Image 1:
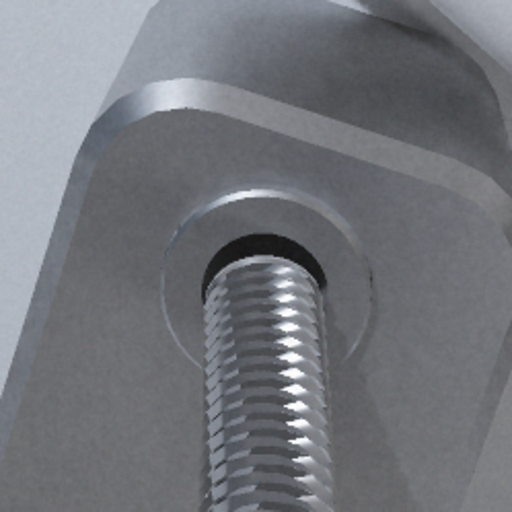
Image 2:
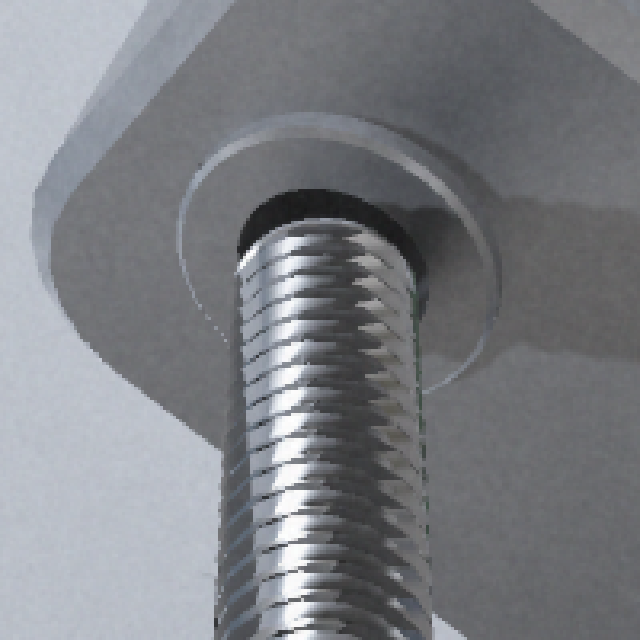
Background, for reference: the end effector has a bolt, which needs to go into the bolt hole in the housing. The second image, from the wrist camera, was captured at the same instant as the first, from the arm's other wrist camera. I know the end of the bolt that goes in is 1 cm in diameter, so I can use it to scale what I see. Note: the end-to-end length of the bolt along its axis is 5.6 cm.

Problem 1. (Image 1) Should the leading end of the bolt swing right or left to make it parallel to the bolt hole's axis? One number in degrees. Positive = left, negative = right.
-6
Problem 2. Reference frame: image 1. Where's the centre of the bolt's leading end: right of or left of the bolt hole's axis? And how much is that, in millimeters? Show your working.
Leading end at (263, 300), bolt hole at (264, 294)
Gap along the axis ≈ 1.4 mm
Pushed straight in, it lands at (264, 293)
Its miss has a component of 0.6 px left
Scale that way ≈ 11.98 px/mm
Offset = 0.6 / 11.98 = 0.1 mm
=> 0.1 mm left
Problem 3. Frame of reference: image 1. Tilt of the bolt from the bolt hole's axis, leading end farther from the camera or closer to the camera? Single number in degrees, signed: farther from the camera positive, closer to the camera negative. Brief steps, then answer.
Leading end at (263, 300)
20 mm back along its center line: (267, 495)
If it were straight, that would be at (245, 430)
The difference has a component of 65.9 px farther from the camera
At about 13.25 px/mm, that's 65.9 / 13.25 = 5.0 mm
Its tail end leans asin(5.0 / 20) = 14° that way, so its leading end points closer to the camera
=> -14
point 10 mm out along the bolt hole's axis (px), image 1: (256, 352)
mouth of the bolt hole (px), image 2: (332, 271)
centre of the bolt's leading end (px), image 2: (323, 288)
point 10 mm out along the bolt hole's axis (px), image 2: (278, 401)
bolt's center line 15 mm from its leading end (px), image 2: (323, 504)
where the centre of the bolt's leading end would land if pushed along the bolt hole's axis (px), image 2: (330, 271)
